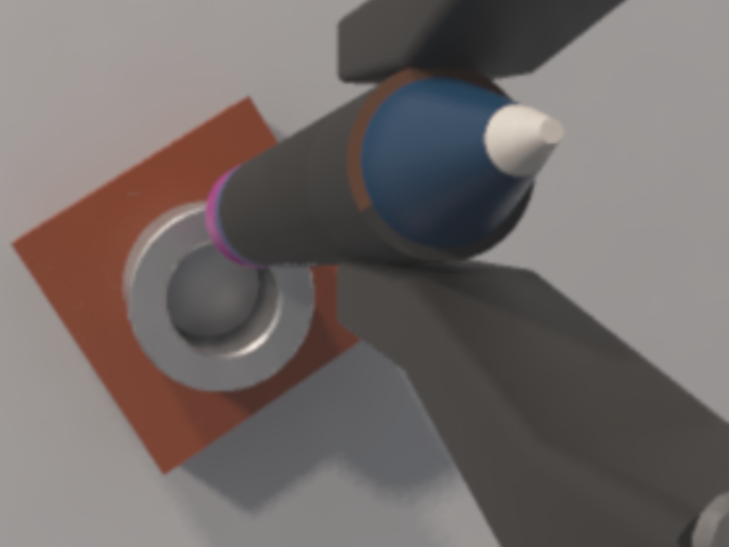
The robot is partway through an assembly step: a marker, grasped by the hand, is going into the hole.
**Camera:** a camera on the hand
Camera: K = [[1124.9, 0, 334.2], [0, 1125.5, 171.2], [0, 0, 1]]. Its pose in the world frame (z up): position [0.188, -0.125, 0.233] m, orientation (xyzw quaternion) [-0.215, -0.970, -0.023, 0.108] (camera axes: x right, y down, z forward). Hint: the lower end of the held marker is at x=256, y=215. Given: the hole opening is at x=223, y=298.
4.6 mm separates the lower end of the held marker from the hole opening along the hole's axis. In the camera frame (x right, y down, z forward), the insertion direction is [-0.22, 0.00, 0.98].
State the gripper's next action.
Tilt the marker's tail end 5 degrees down in the image, pivoting on its leading end. Shift the marker 5 mm left and 14 mm down in the image. Then guide it straight in.
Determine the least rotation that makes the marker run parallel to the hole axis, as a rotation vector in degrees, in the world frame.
[-4, 3, 0]
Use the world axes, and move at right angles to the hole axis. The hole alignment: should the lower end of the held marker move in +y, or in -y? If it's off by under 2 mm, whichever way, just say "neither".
+y
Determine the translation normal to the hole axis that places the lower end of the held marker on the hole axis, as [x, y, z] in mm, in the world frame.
[10.4, 10.6, 0.0]
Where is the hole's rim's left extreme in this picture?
x=166, y=299
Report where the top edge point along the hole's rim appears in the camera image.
x=223, y=242
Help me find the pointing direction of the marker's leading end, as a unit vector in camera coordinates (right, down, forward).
[-0.24, 0.09, 0.97]
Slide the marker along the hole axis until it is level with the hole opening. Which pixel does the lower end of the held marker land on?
x=252, y=214
